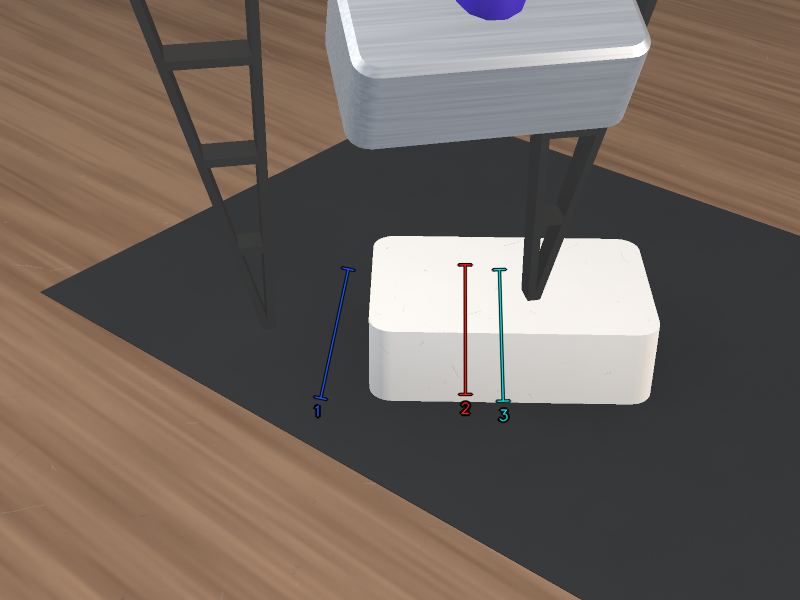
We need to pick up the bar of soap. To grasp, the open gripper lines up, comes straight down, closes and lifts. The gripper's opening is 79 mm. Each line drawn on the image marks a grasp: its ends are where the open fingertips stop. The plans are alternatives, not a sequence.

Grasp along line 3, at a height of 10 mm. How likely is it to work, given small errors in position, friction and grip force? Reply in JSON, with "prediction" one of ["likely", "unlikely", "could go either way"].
{"prediction": "likely"}

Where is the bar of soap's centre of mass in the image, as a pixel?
(507, 316)

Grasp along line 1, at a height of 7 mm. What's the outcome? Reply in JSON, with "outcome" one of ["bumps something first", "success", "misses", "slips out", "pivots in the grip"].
{"outcome": "misses"}
